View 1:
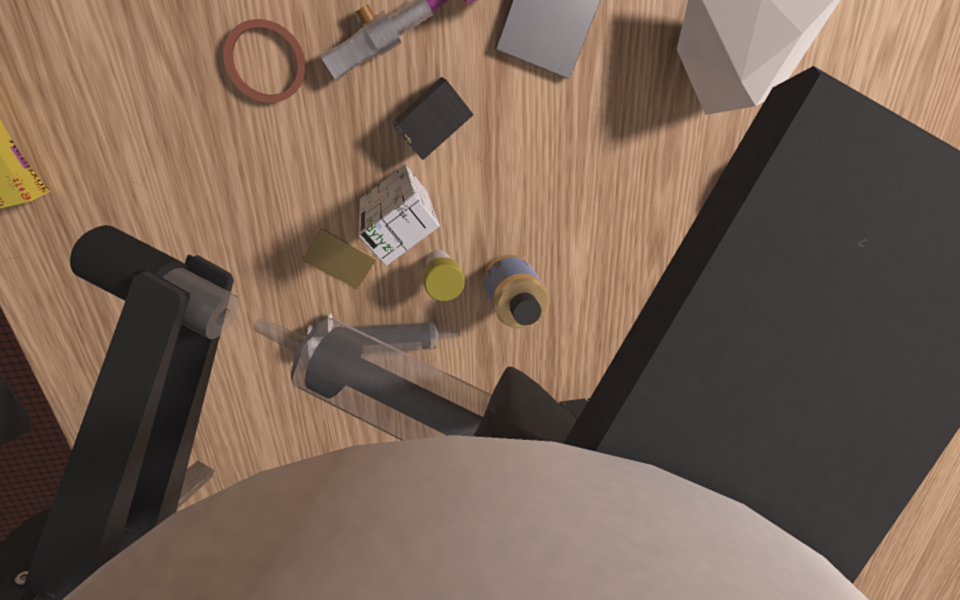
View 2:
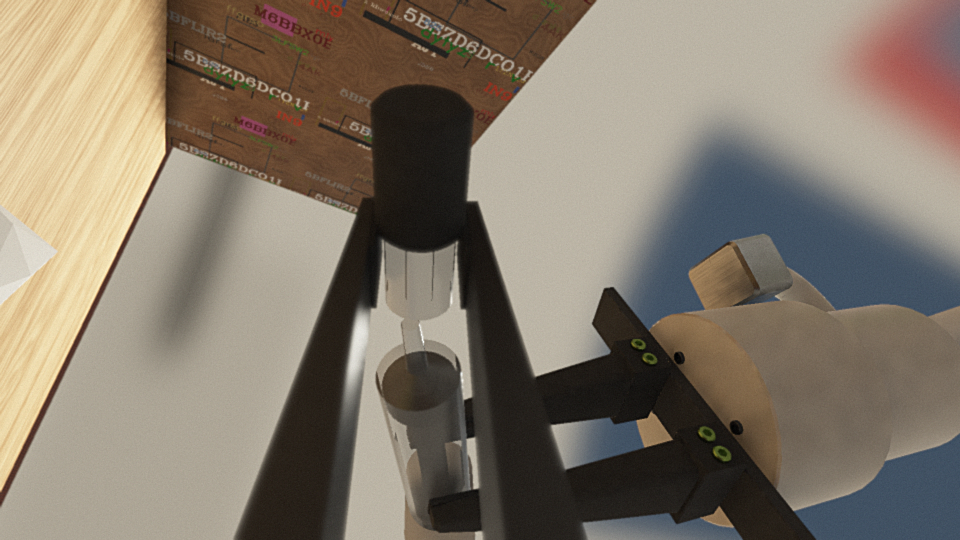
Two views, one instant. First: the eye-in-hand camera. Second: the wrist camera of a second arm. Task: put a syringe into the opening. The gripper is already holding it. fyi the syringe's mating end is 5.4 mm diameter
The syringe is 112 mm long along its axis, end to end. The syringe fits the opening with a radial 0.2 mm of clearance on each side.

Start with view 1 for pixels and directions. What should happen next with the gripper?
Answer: Swing the syringe's rear end 8° further from the camera, pivoting on its leading end. Shift the syringe 0.27 cm toward the bottom of the picture. Then guide it straight in.
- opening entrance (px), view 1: (223, 317)
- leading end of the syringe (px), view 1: (258, 324)
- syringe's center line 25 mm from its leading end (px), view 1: (331, 360)
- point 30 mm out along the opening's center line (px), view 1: (313, 363)
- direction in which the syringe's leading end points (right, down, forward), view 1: [-0.90, -0.40, 0.17]
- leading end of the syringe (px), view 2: (410, 323)
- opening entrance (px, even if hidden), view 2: (419, 297)
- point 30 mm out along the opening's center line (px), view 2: (417, 386)
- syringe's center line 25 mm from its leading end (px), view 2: (420, 385)
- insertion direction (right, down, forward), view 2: [0.08, -0.77, -0.63]
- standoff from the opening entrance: 0.99 cm
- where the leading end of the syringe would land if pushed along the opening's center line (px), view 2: (410, 291)
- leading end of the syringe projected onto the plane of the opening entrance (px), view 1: (228, 309)
